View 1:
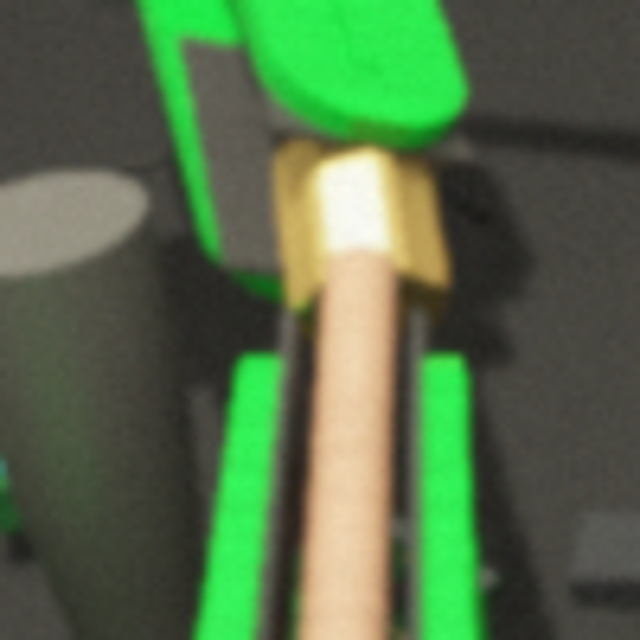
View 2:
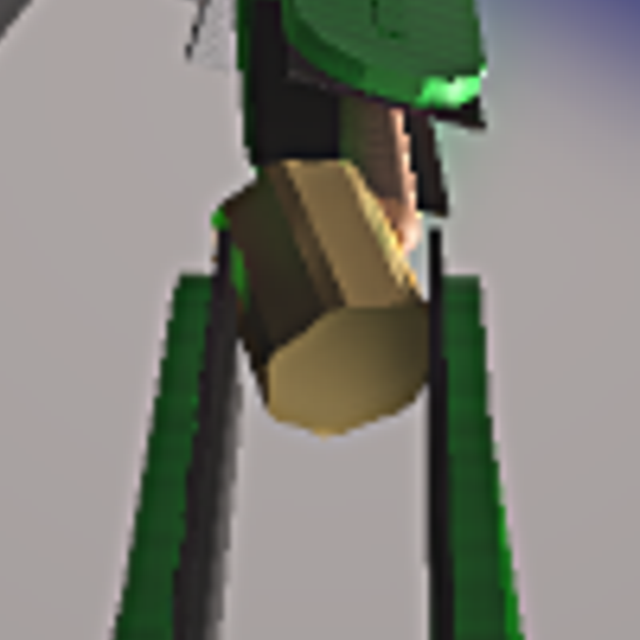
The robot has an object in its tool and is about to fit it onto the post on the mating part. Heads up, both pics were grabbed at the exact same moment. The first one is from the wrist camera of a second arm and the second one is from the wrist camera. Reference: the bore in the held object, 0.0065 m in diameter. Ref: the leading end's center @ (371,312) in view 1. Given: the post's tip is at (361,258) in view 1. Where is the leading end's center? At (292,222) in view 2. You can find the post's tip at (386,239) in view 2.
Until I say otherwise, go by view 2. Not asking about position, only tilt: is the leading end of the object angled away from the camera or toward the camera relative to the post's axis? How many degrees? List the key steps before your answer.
If it were straight, the object would be seen about 30° from end-on
It's seen about 46° from end-on
Its rear end leans 46 - 30 = 16° away from the camera, so its leading end points toward the camera
Final answer: 16° toward
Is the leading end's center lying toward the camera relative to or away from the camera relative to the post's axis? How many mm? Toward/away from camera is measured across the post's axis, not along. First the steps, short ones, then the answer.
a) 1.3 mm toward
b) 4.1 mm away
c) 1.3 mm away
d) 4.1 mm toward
View 2: leading end at (292,222), post at (386,239)
View 1: leading end at (371,312), post at (361,258)
Let g be the gap along the axis, d the offset away from view 2's camera, and s the offset to the right in view 2
s ≈ -8.0 mm
In view 2 it looks -2.5 mm out along the axis: 0.51 g + 0.86 d + 0.04 s = -2.5
In view 1 it looks 1.1 mm across the axis (right is positive): -0.94 d + 0.34 s = 1.1
Solving: g = 2.6 mm, d = -4.1 mm
Final answer: d
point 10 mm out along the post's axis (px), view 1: (364,188)
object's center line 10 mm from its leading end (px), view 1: (358,221)
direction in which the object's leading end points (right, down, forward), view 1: [0.12, 0.84, -0.53]
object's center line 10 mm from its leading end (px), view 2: (327,304)
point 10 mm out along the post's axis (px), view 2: (394,301)
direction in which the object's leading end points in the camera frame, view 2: [-0.29, -0.60, 0.74]
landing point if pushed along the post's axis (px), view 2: (291,206)
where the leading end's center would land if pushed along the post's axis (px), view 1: (370,331)
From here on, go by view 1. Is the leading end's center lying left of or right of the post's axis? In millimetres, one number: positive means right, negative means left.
1.1
